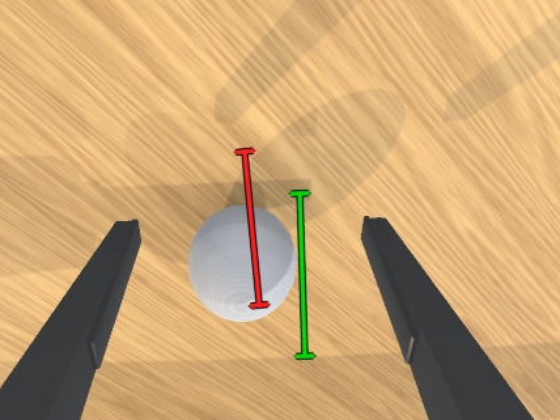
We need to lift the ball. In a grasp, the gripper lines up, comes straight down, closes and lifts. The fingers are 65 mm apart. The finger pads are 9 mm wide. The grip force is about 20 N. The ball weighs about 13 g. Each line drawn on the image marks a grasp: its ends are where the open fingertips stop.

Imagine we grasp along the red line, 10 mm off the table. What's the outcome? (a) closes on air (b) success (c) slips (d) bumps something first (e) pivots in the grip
b
